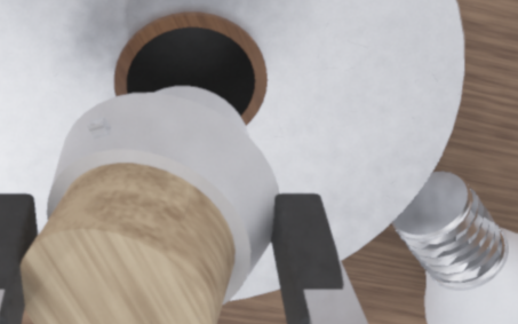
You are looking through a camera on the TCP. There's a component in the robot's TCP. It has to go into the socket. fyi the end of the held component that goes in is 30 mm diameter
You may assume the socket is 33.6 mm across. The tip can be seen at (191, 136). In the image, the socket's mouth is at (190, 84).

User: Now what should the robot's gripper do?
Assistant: Tilt the component's back end 17° right, pivoting on its tip. Shift the component 0.6 cm to the near side. Then push it straight in.
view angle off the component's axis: 37°
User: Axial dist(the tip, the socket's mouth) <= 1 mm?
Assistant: no
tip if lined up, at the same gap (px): (193, 116)
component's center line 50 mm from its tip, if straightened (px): (202, 288)
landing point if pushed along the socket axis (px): (189, 103)
